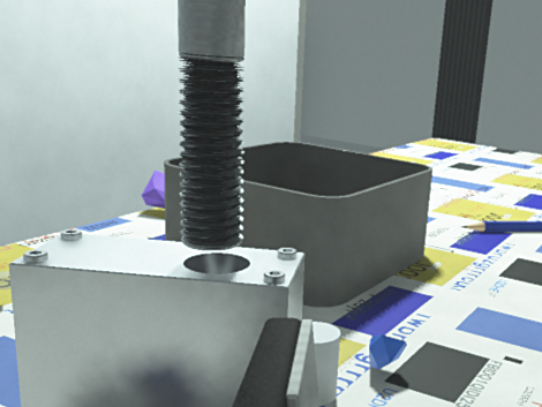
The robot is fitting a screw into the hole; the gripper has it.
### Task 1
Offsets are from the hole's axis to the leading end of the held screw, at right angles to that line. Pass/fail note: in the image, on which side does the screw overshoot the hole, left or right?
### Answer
Left
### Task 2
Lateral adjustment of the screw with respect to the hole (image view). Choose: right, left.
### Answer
Right
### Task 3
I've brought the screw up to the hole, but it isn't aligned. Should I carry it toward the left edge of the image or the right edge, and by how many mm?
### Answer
The right edge, 1.7 mm
